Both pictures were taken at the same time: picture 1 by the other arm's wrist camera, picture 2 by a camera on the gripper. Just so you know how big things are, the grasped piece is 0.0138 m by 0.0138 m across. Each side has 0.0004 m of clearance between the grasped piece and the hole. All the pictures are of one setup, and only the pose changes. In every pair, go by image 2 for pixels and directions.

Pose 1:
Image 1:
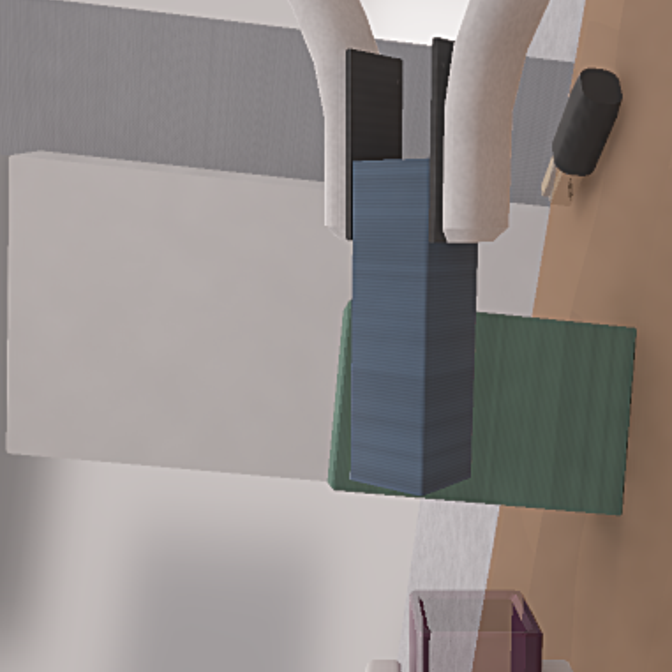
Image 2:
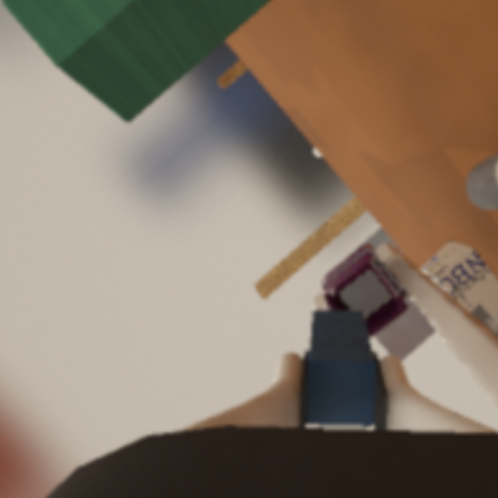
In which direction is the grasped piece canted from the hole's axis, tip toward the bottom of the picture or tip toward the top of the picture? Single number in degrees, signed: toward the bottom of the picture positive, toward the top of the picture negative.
-1
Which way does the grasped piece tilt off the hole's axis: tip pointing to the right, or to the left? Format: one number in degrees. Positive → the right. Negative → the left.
-2
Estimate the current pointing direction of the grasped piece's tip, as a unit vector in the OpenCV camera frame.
[0.01, -0.13, 0.99]

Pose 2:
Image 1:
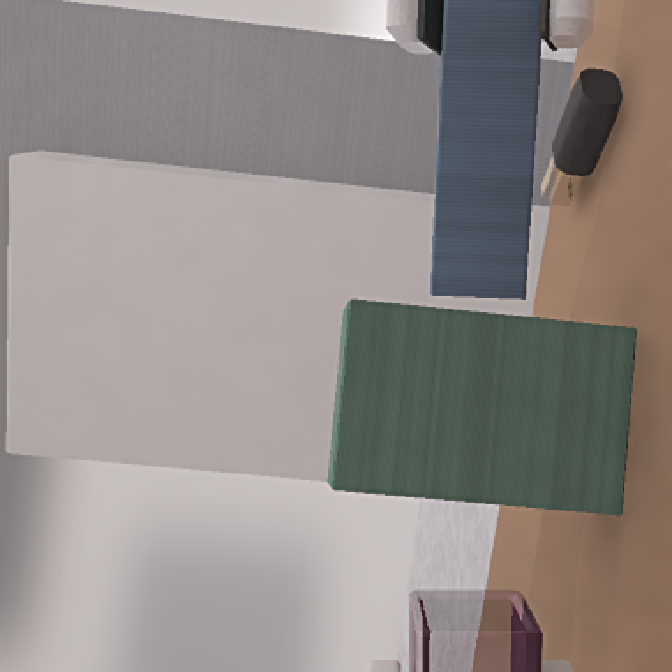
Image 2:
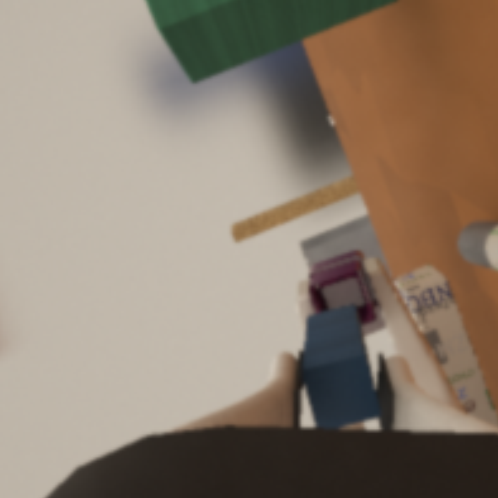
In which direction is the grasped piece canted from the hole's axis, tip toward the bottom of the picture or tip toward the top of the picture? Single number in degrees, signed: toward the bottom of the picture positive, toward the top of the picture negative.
0
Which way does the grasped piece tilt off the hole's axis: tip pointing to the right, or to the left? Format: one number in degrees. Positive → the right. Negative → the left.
-2
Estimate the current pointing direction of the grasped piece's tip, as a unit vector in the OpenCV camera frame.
[0.01, -0.14, 0.99]

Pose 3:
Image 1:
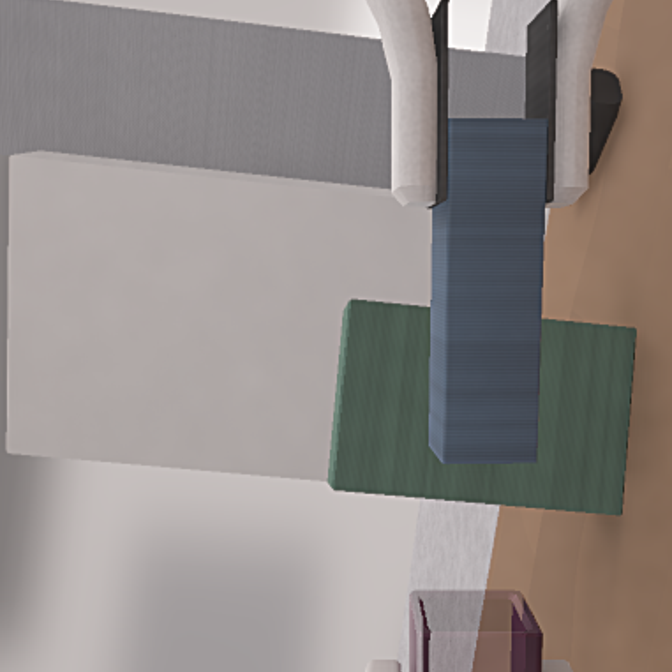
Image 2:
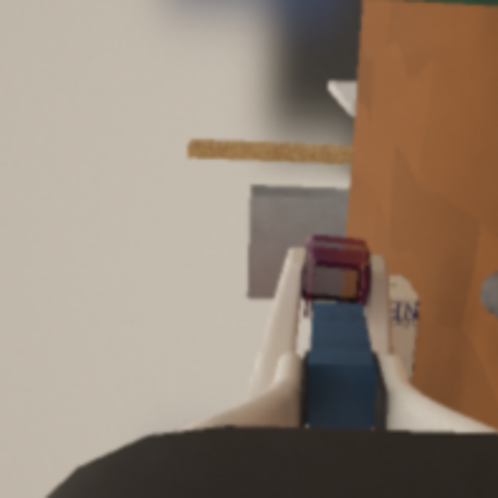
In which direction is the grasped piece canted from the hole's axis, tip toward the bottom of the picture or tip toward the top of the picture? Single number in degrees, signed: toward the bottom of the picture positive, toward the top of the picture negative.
0
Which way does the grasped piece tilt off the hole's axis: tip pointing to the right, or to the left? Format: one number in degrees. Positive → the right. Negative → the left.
0
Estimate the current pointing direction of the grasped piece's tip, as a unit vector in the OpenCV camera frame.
[0.01, -0.19, 0.98]
